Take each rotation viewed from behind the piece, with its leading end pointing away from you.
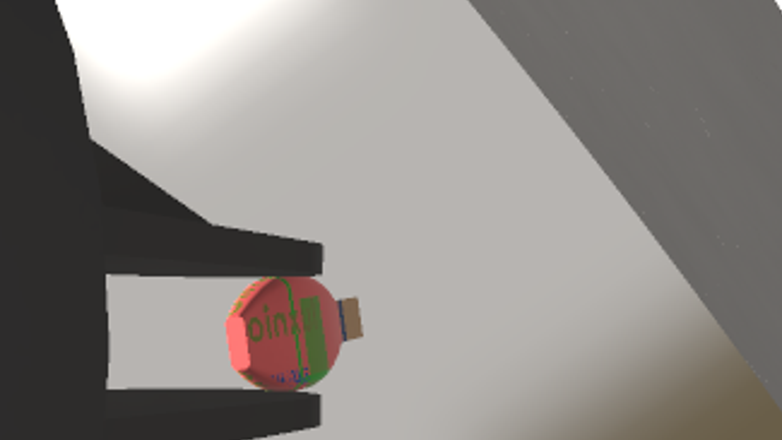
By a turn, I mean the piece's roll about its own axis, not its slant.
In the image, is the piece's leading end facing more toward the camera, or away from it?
Away
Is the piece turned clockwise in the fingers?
No
